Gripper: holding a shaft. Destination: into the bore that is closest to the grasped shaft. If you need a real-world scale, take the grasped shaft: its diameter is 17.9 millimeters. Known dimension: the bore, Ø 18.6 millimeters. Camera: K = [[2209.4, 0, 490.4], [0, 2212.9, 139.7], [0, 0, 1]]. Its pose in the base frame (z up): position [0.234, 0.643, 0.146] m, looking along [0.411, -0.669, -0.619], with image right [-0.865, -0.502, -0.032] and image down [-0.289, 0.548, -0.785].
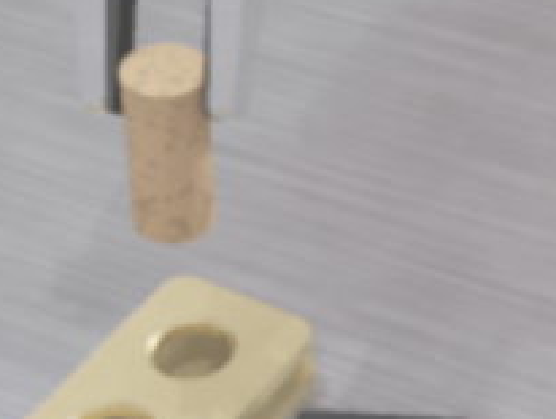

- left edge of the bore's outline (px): x=150, y=355
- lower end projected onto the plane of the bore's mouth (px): x=193, y=345
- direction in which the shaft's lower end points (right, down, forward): [-0.04, 0.78, 0.63]

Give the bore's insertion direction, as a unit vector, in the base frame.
[0.00, 0.00, -1.00]
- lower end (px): x=173, y=217
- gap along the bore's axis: 38 mm
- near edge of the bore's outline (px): x=196, y=376

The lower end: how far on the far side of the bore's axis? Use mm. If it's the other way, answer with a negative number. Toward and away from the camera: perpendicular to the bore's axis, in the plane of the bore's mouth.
1

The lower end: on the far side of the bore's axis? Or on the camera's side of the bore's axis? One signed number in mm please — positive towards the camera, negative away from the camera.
-1

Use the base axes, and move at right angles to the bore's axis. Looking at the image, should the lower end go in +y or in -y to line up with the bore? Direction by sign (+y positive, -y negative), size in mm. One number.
1

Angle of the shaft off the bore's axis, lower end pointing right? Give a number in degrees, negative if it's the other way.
-4

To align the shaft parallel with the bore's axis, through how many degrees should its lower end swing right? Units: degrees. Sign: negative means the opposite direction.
4

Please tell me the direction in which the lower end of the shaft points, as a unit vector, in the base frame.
[0.07, 0.03, -1.00]

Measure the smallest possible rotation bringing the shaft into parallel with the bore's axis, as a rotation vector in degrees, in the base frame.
[-1, 4, 0]

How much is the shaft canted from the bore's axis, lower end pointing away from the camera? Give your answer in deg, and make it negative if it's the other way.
2
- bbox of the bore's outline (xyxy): [150, 320, 232, 376]
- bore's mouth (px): x=191, y=348
